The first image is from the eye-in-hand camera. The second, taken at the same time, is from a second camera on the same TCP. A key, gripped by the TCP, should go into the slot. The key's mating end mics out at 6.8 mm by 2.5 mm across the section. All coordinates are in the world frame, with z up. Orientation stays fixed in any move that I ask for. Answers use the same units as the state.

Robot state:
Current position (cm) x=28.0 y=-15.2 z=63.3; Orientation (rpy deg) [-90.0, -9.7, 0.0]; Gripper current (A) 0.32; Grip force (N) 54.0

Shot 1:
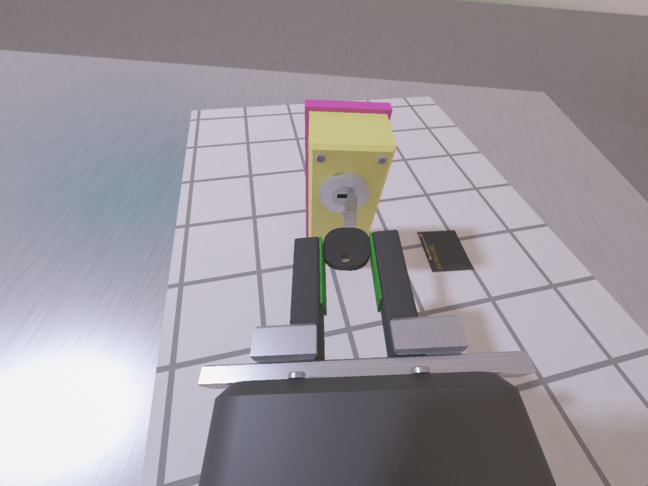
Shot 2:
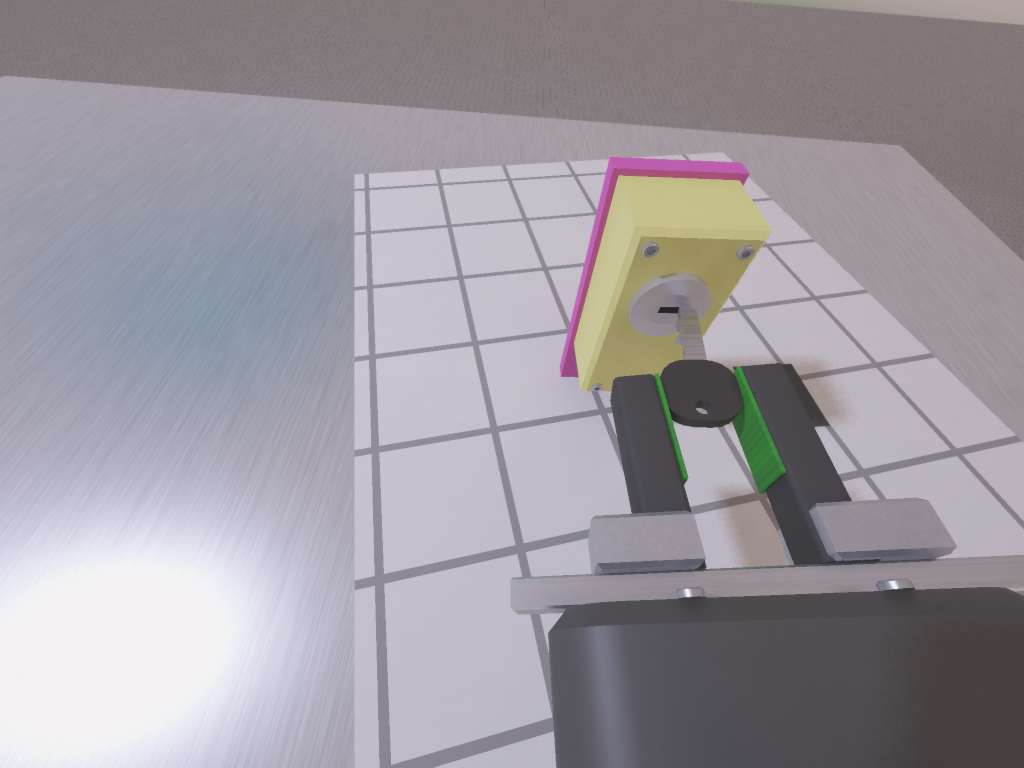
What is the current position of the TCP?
x=28.0 y=-15.2 z=63.3
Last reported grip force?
54.0 N
